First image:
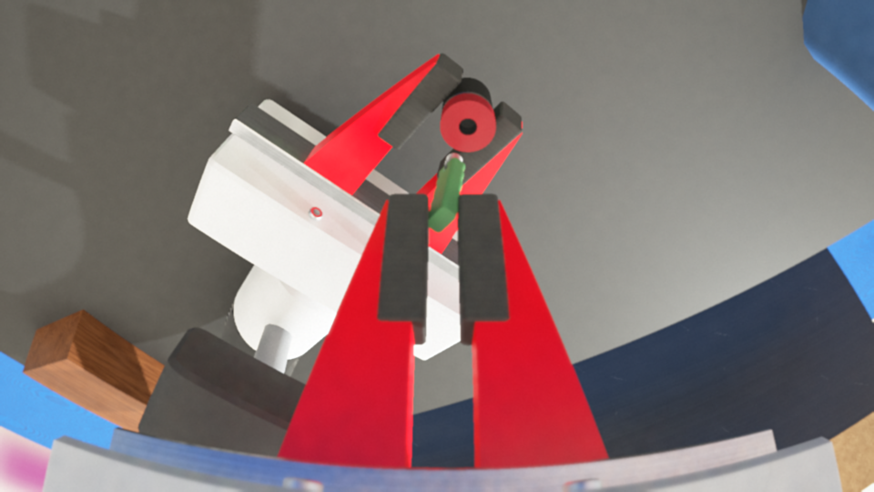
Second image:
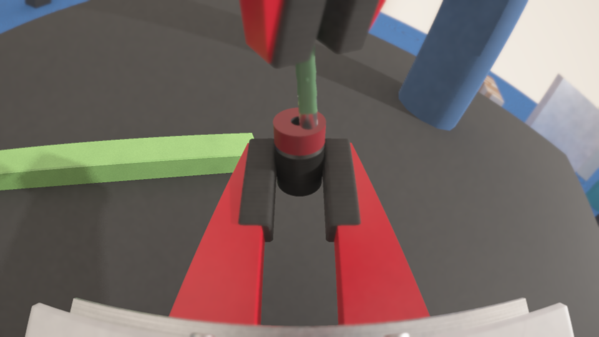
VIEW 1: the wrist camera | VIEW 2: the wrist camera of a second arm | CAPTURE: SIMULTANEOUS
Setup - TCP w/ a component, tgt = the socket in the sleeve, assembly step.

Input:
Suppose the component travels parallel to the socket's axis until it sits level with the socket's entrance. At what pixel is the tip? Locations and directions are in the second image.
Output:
(308, 138)
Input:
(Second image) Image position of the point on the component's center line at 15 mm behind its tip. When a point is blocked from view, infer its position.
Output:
(305, 69)
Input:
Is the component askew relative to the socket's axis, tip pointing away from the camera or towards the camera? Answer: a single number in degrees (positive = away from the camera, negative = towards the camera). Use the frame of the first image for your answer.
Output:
0
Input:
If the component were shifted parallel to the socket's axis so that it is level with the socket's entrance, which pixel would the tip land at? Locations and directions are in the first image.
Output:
(454, 153)
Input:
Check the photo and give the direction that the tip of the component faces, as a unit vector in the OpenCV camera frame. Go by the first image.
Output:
[0.13, -0.60, 0.79]
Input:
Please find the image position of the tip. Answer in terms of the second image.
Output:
(308, 124)
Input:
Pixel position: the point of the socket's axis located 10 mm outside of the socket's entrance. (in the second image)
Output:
(299, 88)
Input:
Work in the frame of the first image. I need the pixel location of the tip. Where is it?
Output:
(454, 160)
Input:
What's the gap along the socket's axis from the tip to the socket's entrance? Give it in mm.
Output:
4.2 mm
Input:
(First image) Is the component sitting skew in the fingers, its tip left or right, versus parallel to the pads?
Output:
right
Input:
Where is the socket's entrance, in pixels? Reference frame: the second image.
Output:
(299, 120)
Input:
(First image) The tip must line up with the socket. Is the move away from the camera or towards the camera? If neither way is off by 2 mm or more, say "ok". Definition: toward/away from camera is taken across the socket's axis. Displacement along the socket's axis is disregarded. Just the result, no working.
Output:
towards
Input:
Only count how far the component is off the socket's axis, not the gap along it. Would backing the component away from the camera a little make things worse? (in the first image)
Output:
Yes
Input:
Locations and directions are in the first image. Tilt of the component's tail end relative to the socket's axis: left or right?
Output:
left
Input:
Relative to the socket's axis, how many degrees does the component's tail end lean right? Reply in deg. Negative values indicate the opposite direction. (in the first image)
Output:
-5
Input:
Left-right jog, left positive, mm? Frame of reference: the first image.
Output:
-3.5 mm
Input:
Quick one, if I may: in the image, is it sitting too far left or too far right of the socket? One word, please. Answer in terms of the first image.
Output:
left
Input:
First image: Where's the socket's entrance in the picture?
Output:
(467, 126)
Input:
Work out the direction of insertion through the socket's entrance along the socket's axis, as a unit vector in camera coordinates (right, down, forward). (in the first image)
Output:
[0.05, -0.61, 0.79]
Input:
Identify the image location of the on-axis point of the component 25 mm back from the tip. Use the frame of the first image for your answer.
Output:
(442, 212)
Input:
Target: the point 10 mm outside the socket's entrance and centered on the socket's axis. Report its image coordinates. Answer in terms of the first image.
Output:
(468, 142)
